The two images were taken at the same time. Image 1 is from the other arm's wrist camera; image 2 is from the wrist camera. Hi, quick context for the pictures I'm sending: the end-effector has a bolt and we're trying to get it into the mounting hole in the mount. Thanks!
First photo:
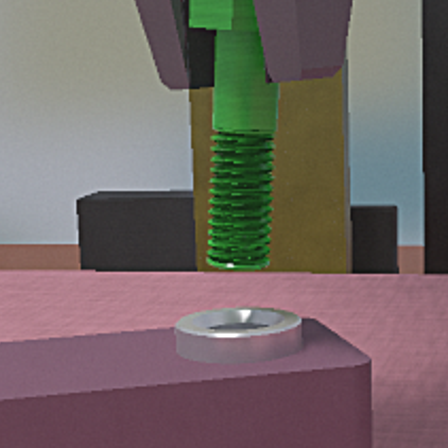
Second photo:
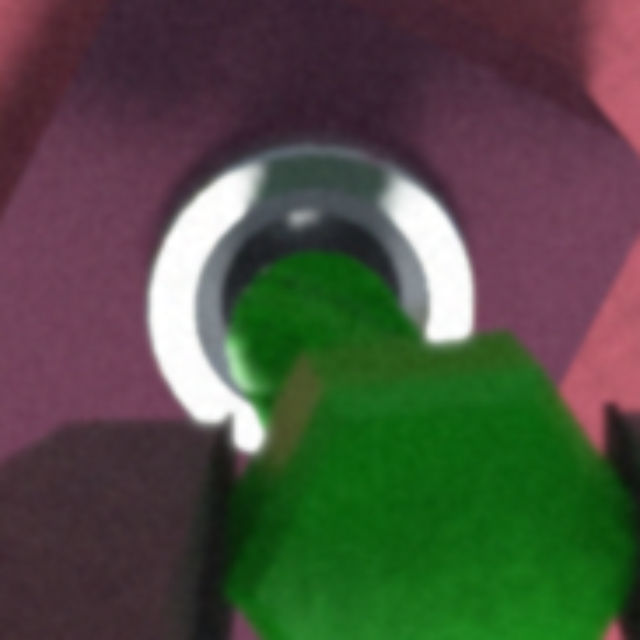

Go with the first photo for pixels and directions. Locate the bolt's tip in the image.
[238, 264]
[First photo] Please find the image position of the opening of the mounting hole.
[238, 319]
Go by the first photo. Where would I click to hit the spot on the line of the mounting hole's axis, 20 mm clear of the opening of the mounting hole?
[233, 190]
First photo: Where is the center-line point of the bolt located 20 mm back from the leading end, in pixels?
[244, 133]
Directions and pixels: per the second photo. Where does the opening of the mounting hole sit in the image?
[312, 307]
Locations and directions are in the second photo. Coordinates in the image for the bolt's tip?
[313, 334]
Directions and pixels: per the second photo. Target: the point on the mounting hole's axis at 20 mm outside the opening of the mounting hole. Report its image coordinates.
[327, 403]
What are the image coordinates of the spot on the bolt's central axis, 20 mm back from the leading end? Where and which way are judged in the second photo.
[365, 424]
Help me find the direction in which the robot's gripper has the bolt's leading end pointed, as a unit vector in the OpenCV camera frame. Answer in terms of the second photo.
[-0.25, -0.13, 0.96]
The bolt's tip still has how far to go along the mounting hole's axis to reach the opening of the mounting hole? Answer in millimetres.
9 mm
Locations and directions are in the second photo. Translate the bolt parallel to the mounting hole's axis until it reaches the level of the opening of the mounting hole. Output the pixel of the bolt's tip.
[308, 297]
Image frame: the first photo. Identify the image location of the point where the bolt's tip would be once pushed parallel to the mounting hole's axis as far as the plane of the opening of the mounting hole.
[240, 318]
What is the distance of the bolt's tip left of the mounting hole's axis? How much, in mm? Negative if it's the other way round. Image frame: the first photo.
0
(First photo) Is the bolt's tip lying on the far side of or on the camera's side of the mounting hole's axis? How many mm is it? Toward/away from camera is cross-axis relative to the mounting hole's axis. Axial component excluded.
1 mm to the far side
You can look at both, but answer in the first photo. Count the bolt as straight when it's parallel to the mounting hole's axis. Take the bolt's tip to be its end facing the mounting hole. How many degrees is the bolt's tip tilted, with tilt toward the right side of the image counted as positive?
-5°
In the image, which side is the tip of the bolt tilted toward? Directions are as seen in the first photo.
Left
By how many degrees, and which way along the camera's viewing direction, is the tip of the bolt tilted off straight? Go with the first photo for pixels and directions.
3° away from the camera
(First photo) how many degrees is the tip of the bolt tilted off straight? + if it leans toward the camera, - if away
-3°
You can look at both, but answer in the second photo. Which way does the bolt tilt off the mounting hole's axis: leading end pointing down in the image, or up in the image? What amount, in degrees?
2° down
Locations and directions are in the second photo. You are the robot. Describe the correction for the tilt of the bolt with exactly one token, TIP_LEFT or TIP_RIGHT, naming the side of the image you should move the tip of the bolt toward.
TIP_RIGHT
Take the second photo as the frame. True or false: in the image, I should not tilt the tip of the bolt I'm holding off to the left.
True
